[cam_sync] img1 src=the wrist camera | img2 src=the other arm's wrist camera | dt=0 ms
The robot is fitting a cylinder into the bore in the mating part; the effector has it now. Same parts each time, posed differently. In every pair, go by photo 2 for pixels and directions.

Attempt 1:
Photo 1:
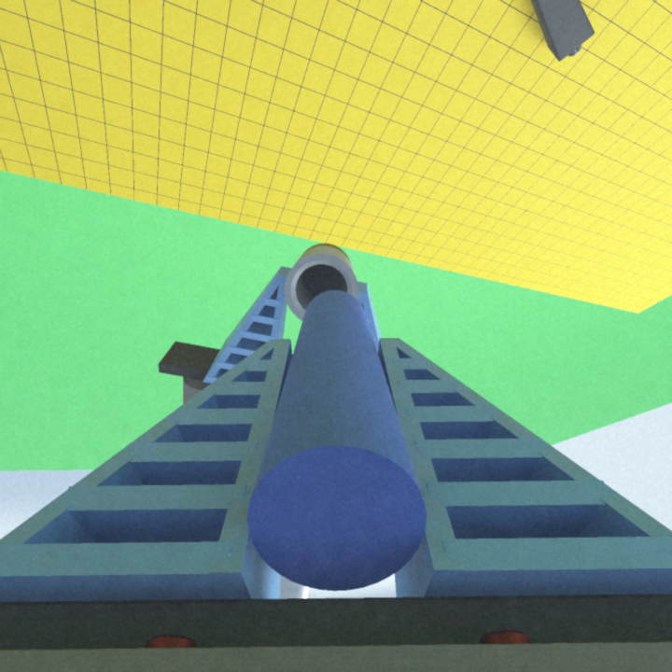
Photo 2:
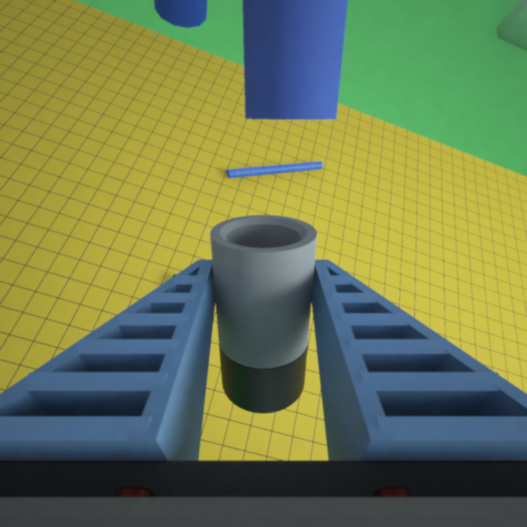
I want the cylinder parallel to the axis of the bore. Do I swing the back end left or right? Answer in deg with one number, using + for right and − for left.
0

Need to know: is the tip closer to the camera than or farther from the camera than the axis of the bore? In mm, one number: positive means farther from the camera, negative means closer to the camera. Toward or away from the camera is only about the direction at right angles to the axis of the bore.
-3.1

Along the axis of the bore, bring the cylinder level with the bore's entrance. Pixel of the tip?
[286, 235]

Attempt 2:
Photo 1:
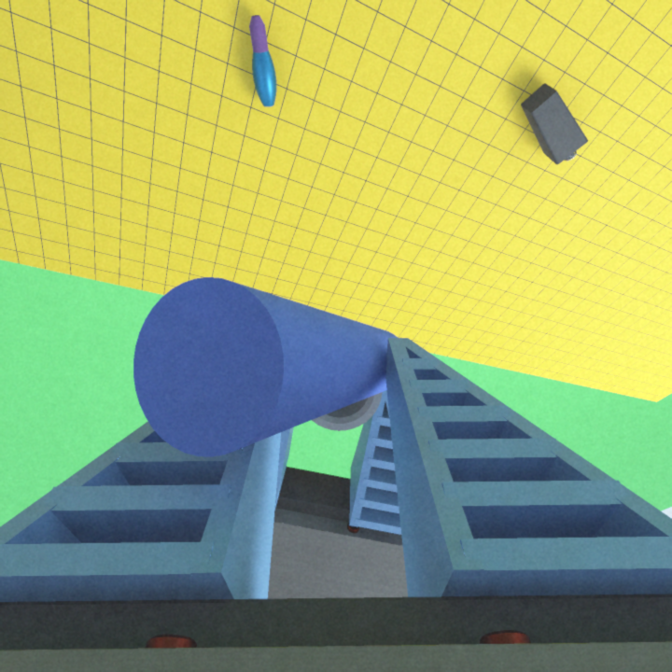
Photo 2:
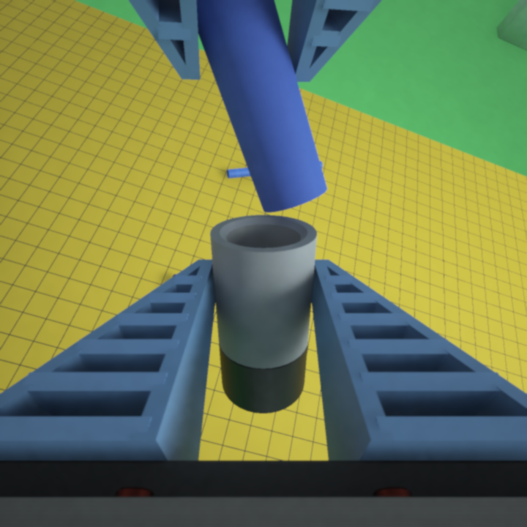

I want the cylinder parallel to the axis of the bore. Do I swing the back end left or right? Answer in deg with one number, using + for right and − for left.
20

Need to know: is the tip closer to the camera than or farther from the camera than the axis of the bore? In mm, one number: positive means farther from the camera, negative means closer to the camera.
13.5

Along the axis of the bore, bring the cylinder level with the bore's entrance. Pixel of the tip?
[293, 216]

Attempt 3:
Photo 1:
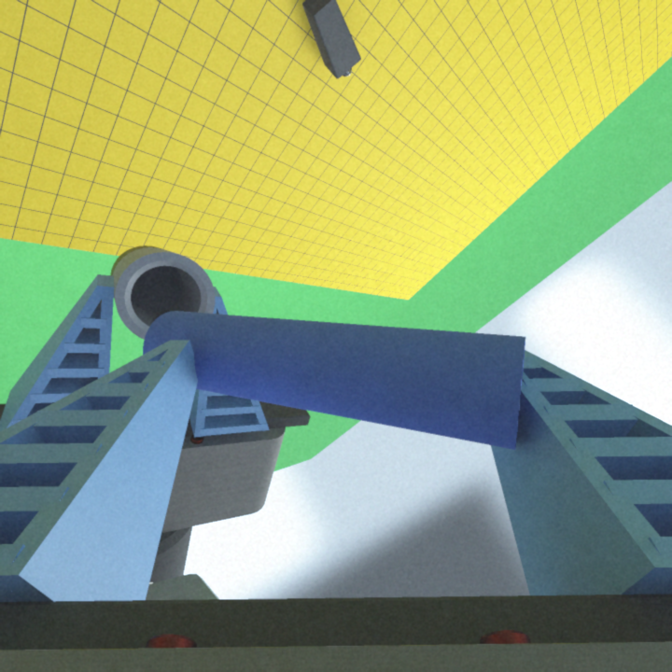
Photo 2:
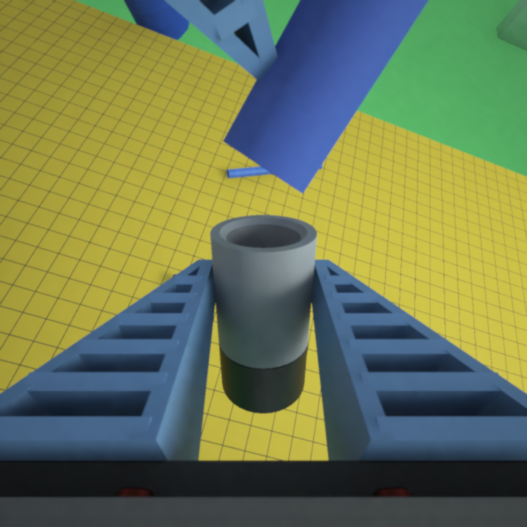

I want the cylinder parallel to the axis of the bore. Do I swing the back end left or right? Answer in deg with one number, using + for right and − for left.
-32

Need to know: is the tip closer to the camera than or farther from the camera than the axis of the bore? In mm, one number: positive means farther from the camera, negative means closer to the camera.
-10.6

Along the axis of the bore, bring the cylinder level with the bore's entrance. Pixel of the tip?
[263, 245]

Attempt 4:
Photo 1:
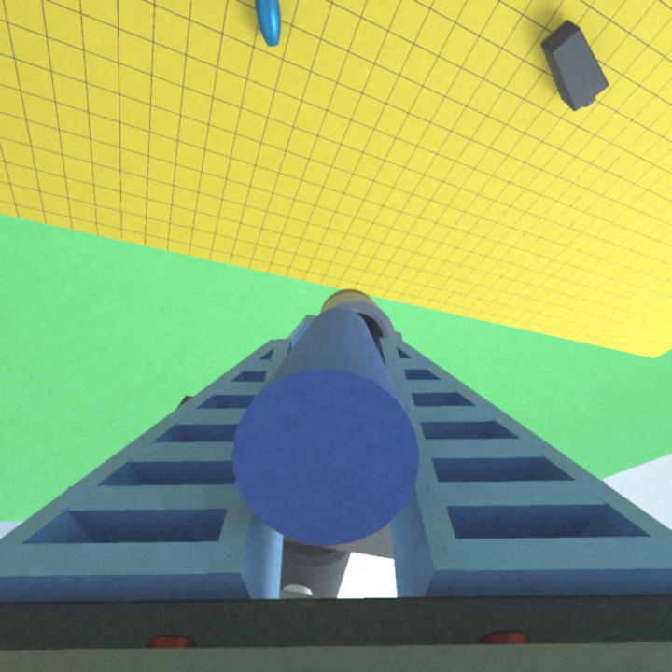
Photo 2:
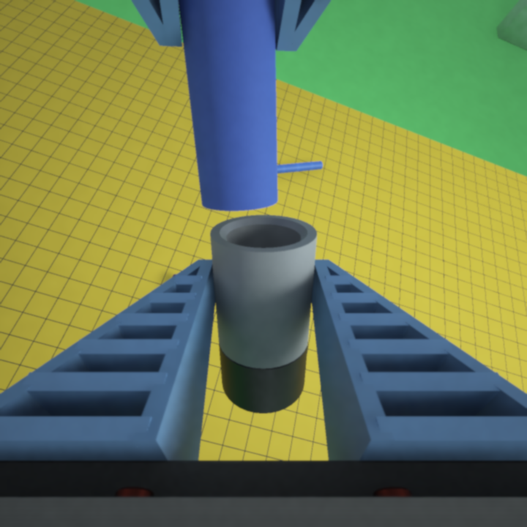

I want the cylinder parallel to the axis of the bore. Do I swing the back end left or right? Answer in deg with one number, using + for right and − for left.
2

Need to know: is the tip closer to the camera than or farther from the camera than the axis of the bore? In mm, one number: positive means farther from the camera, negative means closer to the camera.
2.1

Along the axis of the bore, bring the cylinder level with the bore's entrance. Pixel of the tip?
[240, 228]

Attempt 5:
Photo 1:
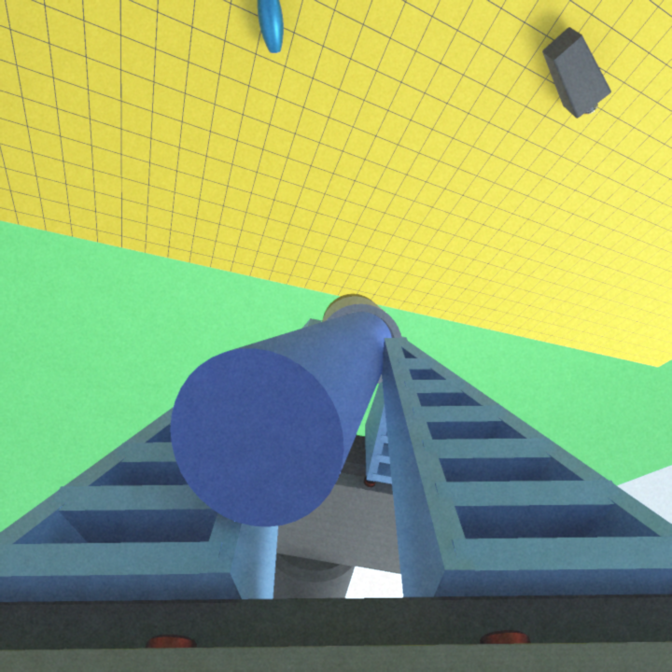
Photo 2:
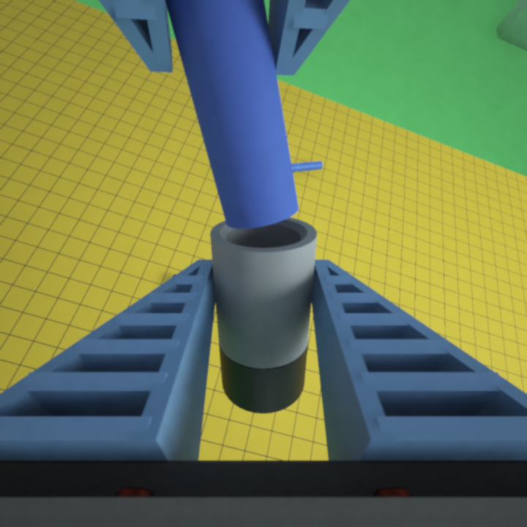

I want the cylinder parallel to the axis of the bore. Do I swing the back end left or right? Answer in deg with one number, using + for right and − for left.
12

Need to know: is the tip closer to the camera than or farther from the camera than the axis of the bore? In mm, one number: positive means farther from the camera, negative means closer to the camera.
2.1

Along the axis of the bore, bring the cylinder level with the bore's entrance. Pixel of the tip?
[262, 228]
